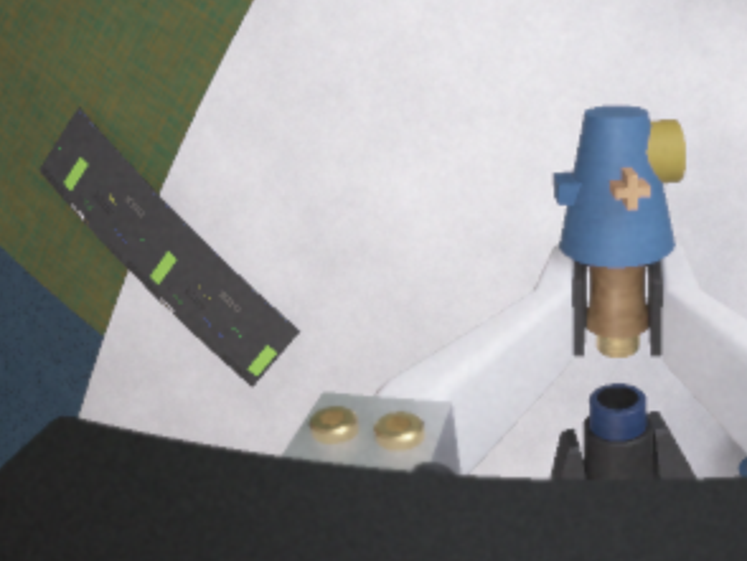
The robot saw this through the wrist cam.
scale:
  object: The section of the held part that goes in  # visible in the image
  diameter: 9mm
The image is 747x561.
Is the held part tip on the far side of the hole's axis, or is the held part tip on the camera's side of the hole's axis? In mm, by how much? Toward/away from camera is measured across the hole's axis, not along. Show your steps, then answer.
Tip at [618, 347], hole at [617, 397]
Gap along the axis ≈ 14.3 mm
Pushed straight in, it lands at [617, 404]
Its miss has a component of 6.4 px towards the camera
Scale that way ≈ 2.54 px/mm
Offset = 6.4 / 2.54 = 2.5 mm
Final answer: 2.5 mm to the camera's side
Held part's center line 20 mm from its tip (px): [617, 260]
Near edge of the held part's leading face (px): [618, 358]
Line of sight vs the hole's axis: 56 degrees
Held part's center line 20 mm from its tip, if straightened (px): [618, 260]
